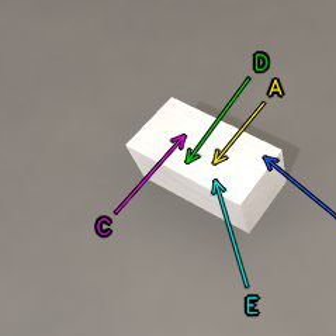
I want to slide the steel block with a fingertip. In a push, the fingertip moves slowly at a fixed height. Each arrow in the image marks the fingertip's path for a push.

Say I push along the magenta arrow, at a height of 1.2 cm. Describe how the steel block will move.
It slides, and turns clockwise by about 45° (seen from above).
